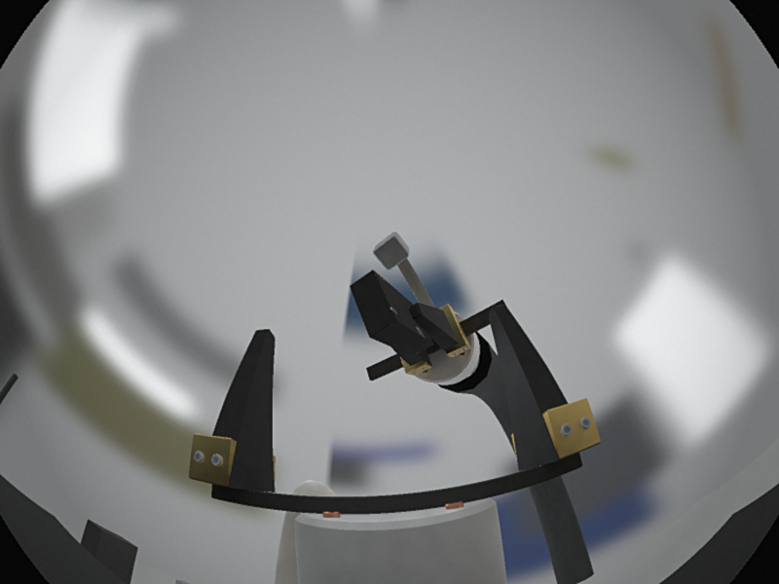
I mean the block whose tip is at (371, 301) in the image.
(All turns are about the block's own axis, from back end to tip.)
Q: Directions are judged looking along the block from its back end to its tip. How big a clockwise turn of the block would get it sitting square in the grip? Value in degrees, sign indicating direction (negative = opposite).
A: -5

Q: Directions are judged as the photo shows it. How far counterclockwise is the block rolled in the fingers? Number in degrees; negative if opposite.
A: 5
